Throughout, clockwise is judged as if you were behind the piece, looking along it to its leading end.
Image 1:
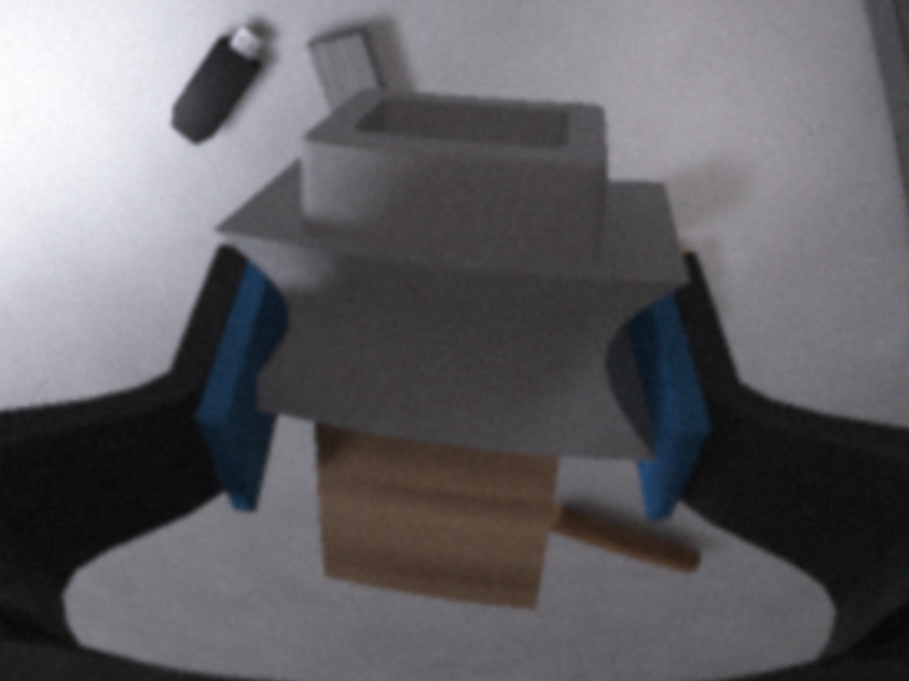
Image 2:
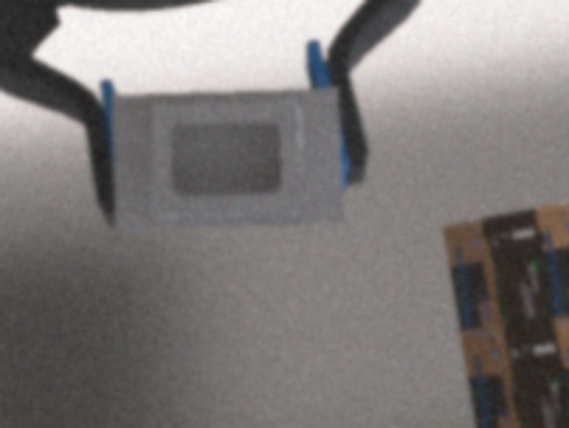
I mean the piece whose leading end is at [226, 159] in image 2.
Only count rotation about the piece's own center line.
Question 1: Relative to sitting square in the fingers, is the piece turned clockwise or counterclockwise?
Counterclockwise
